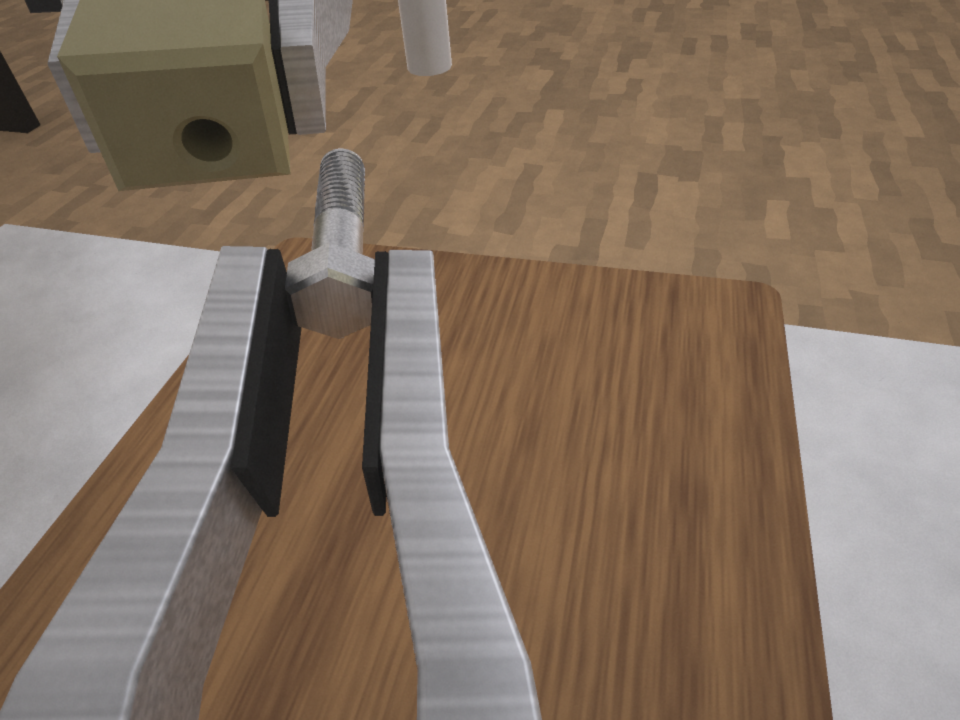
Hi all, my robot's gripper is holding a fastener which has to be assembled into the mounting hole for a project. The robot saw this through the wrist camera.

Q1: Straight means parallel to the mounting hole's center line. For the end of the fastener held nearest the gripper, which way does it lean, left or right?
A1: left

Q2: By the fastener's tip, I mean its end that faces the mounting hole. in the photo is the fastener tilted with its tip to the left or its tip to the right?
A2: right
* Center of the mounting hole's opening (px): x=207, y=144
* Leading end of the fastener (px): x=342, y=167
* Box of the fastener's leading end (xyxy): [320, 148, 364, 185]
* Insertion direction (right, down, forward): [-0.22, -0.74, 0.63]
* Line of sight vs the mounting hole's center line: 32 deg
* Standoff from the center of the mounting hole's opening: 10 mm
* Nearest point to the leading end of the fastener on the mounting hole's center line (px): x=204, y=175
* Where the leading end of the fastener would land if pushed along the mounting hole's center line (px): x=337, y=137
